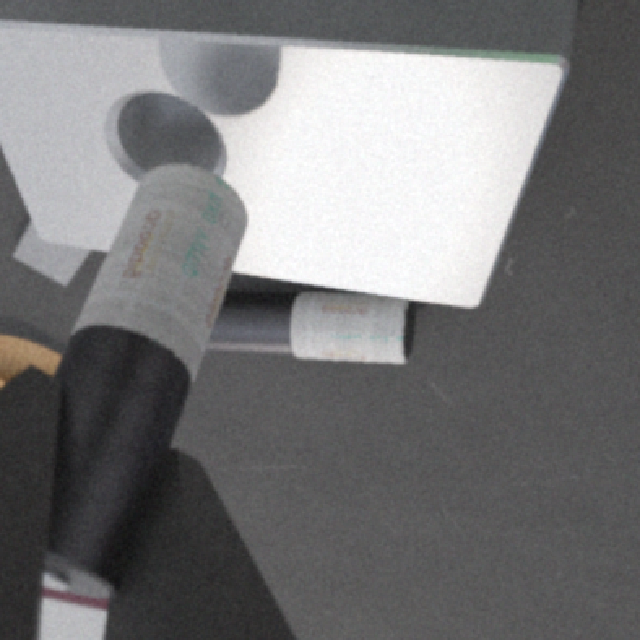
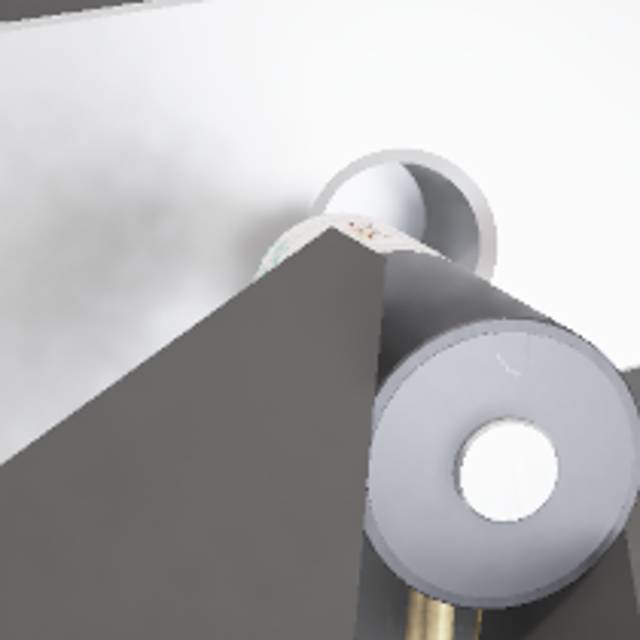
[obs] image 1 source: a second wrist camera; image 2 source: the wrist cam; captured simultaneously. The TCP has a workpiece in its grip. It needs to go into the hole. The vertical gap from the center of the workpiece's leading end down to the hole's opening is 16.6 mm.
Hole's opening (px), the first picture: (165, 147)
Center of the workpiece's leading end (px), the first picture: (192, 208)
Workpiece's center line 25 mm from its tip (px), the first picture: (148, 318)
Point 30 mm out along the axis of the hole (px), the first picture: (113, 264)
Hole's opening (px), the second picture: (403, 247)
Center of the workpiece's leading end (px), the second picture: (342, 302)
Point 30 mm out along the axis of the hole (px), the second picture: (458, 281)
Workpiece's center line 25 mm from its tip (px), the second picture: (382, 343)
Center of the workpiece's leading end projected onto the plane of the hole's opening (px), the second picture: (322, 281)
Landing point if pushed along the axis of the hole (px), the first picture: (218, 144)
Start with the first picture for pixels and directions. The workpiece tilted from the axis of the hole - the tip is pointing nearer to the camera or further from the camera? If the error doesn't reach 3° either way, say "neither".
neither
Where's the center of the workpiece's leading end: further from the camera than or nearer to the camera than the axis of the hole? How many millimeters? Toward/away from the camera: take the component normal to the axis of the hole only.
6.6 mm nearer
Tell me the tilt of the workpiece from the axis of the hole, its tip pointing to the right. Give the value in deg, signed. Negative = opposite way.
0
